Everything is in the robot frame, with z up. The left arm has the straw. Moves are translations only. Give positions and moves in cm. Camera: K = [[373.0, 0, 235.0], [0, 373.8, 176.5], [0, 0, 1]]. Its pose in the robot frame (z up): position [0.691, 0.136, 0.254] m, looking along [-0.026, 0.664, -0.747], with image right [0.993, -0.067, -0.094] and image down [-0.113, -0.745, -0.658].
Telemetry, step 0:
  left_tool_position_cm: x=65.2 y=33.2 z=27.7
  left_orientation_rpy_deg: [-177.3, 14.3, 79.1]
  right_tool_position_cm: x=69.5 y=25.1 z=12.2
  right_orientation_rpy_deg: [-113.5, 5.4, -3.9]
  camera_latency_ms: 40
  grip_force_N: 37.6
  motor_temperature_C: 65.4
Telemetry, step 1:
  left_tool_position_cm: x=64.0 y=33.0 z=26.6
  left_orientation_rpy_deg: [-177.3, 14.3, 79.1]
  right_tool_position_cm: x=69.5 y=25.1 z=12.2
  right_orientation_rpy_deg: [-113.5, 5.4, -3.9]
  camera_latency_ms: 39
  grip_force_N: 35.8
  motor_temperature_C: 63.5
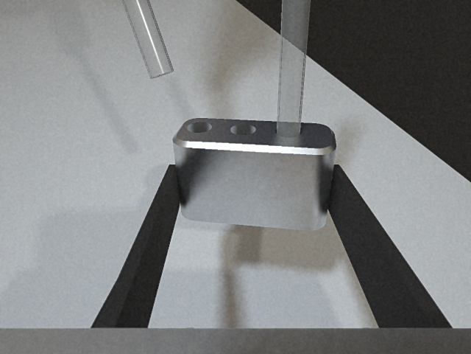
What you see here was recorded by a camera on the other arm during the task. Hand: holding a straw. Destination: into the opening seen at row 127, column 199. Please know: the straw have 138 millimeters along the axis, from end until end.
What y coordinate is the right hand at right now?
25.1 cm
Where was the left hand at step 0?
x=65.2 y=33.2 z=27.7
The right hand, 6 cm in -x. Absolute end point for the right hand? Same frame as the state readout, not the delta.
x=63.5 y=25.1 z=12.2
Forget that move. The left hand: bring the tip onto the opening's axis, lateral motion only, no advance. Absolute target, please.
x=65.3 y=33.2 z=26.4
